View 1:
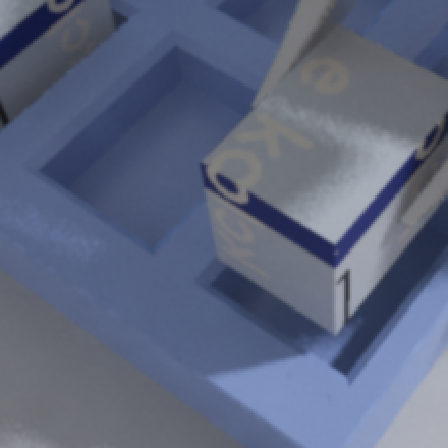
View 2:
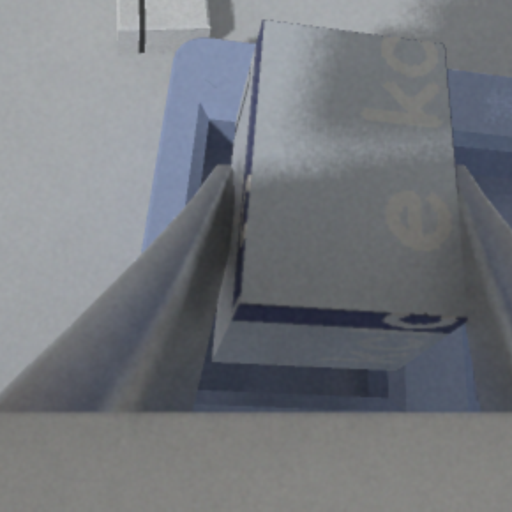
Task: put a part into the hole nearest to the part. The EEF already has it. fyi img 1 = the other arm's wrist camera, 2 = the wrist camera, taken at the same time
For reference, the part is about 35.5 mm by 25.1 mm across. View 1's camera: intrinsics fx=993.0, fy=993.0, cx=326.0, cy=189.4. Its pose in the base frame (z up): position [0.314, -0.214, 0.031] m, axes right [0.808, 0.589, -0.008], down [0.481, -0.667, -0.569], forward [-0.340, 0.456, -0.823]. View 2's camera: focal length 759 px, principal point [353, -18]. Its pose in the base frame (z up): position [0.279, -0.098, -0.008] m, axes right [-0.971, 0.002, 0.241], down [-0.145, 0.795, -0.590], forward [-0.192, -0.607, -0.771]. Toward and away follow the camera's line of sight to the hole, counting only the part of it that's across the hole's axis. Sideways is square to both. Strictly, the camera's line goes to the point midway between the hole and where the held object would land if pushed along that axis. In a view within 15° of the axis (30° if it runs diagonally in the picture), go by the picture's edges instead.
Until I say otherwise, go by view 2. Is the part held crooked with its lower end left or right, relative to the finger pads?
left

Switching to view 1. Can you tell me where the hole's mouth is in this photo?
[343, 242]

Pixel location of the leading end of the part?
[336, 224]

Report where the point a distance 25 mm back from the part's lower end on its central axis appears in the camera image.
[336, 138]

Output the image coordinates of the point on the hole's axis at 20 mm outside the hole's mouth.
[344, 178]

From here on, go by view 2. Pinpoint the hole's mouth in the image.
[293, 243]

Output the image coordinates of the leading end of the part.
[310, 234]

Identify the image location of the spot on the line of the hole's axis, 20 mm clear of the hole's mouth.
[321, 193]

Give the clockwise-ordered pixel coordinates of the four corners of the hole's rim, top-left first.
[210, 113], [384, 132], [392, 395], [175, 386]

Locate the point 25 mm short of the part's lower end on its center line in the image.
[350, 166]

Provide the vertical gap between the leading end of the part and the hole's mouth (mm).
4.5 mm

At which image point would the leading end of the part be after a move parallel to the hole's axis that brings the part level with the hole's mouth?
[304, 244]

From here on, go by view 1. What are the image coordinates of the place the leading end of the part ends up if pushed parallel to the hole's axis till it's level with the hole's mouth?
[336, 238]
